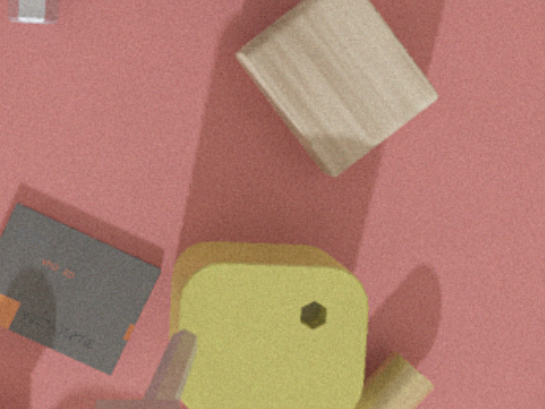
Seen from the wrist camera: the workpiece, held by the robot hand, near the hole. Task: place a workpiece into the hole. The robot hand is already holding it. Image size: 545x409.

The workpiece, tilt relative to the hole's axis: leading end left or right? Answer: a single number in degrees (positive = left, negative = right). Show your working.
Leading end at (184, 342)
30 mm back along its center line: (163, 396)
If it were straight, that would be at (201, 397)
The difference has a component of 38.1 px left
At about 7.46 px/mm, that's 38.1 / 7.46 = 5.1 mm
Its rear end leans asin(5.1 / 30) = 10° that way, so its leading end points right
Answer: -10
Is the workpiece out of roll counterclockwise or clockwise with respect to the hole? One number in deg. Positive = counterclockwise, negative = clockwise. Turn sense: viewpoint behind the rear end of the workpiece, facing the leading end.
+3
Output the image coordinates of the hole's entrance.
(313, 315)
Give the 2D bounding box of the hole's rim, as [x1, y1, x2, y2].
[300, 301, 326, 329]
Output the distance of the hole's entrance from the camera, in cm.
20.0 cm
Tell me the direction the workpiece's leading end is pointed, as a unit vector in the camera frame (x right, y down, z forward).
[0.14, -0.11, 0.98]
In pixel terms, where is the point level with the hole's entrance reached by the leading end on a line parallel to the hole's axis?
(176, 314)
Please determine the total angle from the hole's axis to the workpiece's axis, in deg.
10°
